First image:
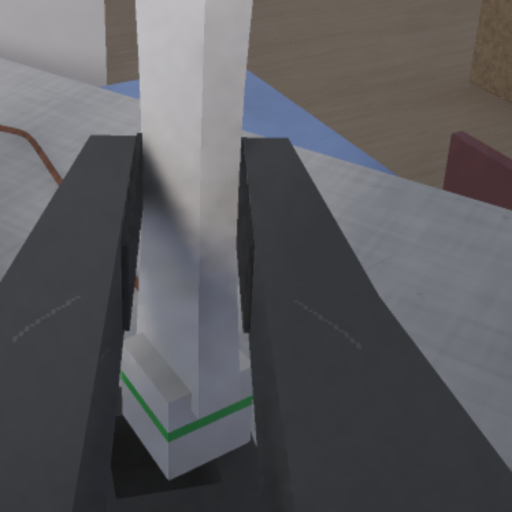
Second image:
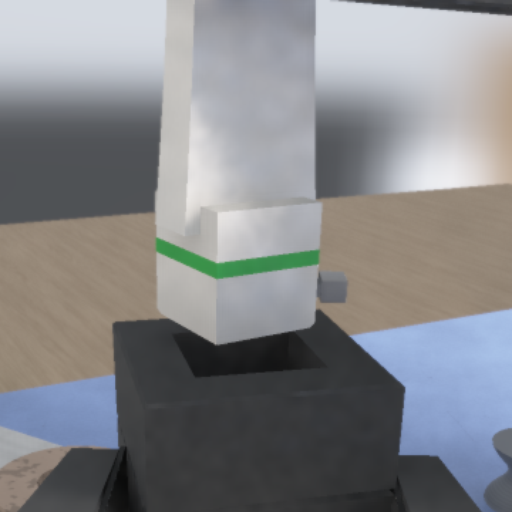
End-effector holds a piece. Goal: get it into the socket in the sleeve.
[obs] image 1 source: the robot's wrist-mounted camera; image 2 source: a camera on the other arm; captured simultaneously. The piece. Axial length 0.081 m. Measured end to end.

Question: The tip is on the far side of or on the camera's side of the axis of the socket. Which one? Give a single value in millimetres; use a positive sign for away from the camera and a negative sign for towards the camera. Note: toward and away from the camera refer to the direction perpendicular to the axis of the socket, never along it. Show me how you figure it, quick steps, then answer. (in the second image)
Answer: The second image: tip at [234, 320], socket at [245, 349]
The first image: tip at [185, 430], socket at [160, 448]
Let g be the gap along the axis, d the offset away from the second image's camera, and s the offset to the right in the second image
s ≈ -1.4 mm
In the second image it looks 3.5 mm out along the axis: 0.94 g + 0.34 d = 3.5
In the first image it looks 3.7 mm across the axis (right is positive): 1.0 d - 0.07 s = 3.7
Solving: g = 2.4 mm, d = 3.6 mm
=> 3.6
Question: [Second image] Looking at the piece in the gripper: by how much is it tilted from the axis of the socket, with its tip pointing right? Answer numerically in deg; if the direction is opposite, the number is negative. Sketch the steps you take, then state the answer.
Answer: Tip at [234, 320]
30 mm back along its center line: [241, 54]
If it were straight, that would be at [237, 54]
The difference has a component of 4.1 px right
At about 9.25 px/mm, that's 4.1 / 9.25 = 0.4 mm
Its tail end leans asin(0.4 / 30) = 1° that way, so its tip points left
=> -1
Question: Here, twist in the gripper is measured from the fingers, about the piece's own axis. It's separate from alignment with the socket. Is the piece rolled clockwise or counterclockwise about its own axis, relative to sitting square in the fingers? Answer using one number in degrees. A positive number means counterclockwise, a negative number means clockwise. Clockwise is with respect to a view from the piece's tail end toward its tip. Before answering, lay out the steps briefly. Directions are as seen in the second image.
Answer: Across its tip, its midline runs from [187, 328] to [278, 312]
Square in the fingers, that would run from [180, 319] to [288, 321]
So it's rolled about 31° counterclockwise
=> 31
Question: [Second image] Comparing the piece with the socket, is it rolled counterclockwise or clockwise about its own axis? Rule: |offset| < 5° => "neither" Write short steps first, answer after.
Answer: Across its tip, its midline runs from [187, 328] to [278, 312]
Matched to the socket, that would run from [181, 323] to [286, 318]
So it's rolled about 19° counterclockwise
=> counterclockwise
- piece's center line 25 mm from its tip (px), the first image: [186, 295]
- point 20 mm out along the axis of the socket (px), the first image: [160, 342]
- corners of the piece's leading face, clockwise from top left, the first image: [125, 418], [199, 386], [246, 443], [169, 480]
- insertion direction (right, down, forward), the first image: [0.00, 0.91, 0.41]
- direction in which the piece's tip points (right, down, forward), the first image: [0.00, 0.90, 0.43]
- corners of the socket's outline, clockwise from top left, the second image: [171, 333], [289, 325], [328, 367], [195, 377]
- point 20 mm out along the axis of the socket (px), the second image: [248, 178]
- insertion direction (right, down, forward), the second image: [-0.01, 0.91, 0.42]
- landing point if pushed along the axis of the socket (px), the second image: [234, 339]
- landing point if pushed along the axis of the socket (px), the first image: [185, 442]
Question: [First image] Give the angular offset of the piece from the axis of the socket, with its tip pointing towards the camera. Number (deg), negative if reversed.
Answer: -1
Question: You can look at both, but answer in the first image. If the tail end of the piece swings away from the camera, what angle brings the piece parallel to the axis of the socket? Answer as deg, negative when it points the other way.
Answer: 1
